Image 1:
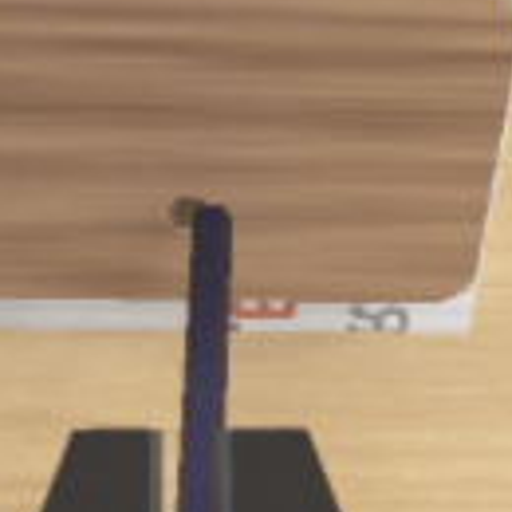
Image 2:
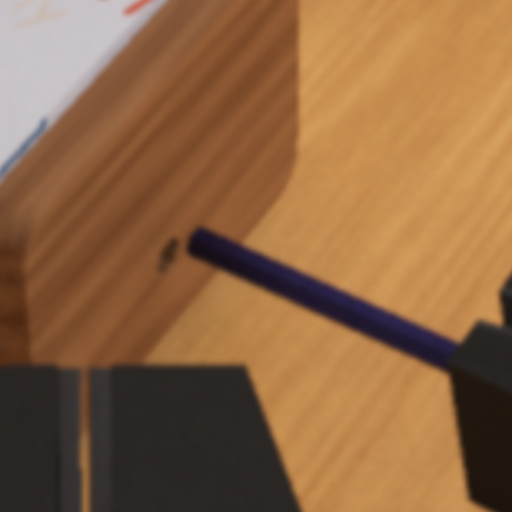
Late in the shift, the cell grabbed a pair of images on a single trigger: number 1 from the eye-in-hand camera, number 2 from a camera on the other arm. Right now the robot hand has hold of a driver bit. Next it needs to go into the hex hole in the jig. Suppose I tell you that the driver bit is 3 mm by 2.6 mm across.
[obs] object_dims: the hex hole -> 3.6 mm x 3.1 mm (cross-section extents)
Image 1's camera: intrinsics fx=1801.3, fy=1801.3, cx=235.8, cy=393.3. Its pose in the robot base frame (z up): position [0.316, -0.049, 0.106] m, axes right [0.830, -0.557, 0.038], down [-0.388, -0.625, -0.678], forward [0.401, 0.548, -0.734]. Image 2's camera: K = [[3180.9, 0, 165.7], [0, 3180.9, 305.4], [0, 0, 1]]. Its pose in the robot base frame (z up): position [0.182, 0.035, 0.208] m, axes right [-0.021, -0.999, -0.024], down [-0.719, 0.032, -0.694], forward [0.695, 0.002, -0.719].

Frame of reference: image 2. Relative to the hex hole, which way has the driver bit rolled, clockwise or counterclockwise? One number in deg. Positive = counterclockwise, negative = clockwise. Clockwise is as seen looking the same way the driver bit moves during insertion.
+1

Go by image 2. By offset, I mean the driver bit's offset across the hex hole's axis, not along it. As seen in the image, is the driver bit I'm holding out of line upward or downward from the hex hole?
upward

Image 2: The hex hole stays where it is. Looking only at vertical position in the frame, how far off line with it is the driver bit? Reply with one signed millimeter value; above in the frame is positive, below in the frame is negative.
+2.1 mm

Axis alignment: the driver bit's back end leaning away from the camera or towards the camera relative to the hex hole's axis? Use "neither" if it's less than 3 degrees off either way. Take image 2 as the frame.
neither

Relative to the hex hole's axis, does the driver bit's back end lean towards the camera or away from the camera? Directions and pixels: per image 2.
towards
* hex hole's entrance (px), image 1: (189,215)
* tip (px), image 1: (212,216)
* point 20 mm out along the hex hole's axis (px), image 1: (191,415)
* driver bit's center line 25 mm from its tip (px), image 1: (200,477)
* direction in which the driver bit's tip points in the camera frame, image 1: [0.02, -0.73, 0.68]
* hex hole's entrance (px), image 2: (168,257)
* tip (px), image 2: (193,240)
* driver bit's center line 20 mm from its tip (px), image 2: (397,333)
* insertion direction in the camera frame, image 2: [-0.85, -0.36, 0.38]
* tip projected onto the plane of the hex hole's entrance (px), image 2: (178,234)
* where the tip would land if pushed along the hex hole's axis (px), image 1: (212,202)
